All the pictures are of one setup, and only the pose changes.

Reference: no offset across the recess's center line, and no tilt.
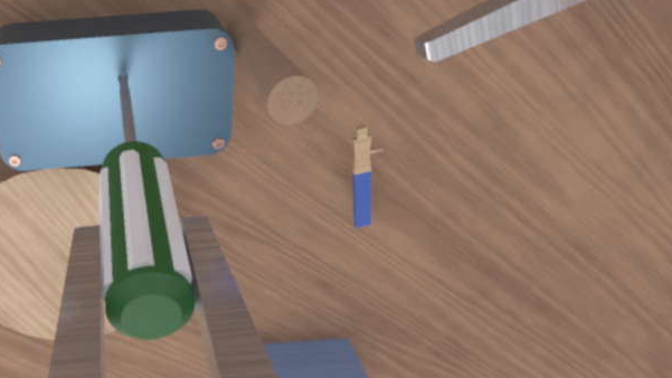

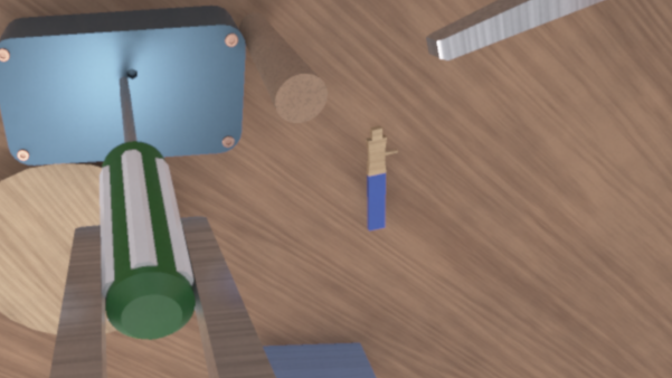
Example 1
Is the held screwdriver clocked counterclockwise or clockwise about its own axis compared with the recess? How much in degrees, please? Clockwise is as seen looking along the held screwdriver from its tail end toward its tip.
clockwise, 3.4°
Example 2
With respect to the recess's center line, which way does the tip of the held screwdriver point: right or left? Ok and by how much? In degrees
left, 2.4°
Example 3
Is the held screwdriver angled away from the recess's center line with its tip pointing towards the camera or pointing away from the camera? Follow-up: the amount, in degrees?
away, 0.2°
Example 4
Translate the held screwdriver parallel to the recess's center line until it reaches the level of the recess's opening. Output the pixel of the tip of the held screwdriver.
(123, 79)

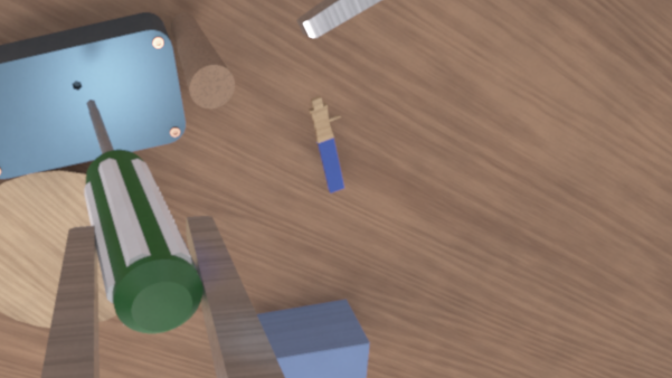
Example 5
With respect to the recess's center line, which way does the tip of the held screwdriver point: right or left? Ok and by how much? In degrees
left, 6.0°
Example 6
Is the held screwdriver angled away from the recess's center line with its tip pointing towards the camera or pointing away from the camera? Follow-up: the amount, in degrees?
away, 5.5°
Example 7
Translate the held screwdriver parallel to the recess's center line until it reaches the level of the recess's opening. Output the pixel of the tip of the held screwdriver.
(91, 77)

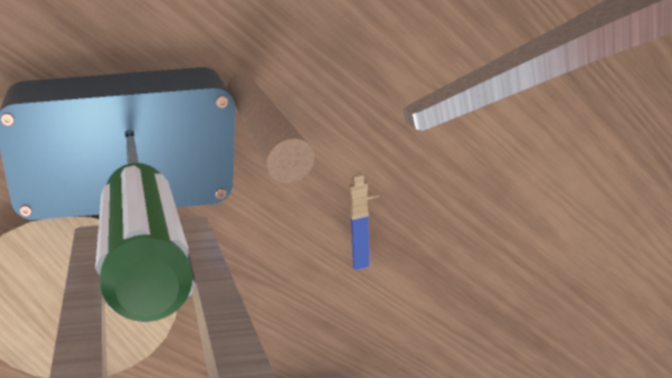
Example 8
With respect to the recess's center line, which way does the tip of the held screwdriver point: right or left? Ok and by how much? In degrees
right, 0.1°
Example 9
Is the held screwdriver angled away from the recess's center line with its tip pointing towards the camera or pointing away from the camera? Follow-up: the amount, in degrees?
away, 11.2°
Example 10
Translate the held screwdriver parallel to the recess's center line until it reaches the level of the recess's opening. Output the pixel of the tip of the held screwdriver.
(129, 136)

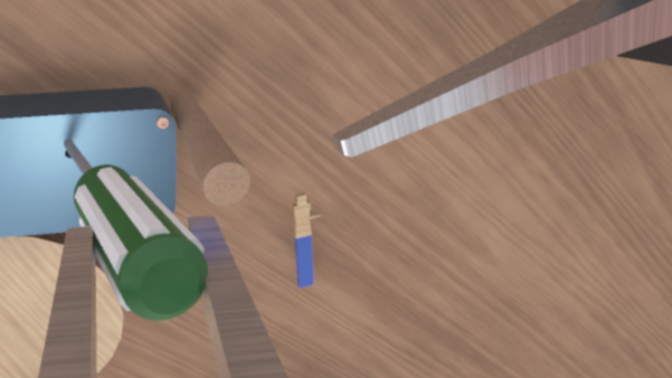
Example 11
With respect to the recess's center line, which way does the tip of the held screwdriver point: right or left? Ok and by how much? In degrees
left, 8.3°
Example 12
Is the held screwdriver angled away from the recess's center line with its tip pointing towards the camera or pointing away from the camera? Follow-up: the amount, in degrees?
away, 10.5°
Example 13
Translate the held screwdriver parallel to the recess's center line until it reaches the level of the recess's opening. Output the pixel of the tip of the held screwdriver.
(68, 142)

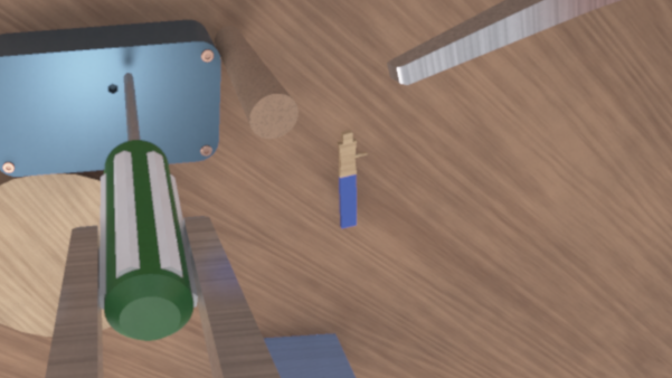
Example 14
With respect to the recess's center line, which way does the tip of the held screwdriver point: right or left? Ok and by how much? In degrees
right, 1.0°
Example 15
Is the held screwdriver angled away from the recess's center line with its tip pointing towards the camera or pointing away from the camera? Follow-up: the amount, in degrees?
away, 0.7°
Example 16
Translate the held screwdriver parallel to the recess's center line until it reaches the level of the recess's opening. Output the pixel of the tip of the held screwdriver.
(127, 69)

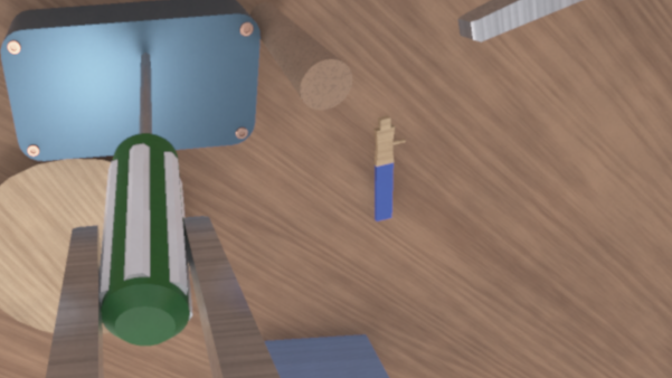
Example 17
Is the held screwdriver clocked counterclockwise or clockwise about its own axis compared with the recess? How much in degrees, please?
0.0°
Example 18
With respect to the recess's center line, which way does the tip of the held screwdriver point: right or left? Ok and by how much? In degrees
right, 5.4°
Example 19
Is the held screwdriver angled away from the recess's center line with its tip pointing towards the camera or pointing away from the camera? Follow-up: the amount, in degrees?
towards, 4.2°
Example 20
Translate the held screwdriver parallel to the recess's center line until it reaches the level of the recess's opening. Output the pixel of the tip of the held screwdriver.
(145, 56)
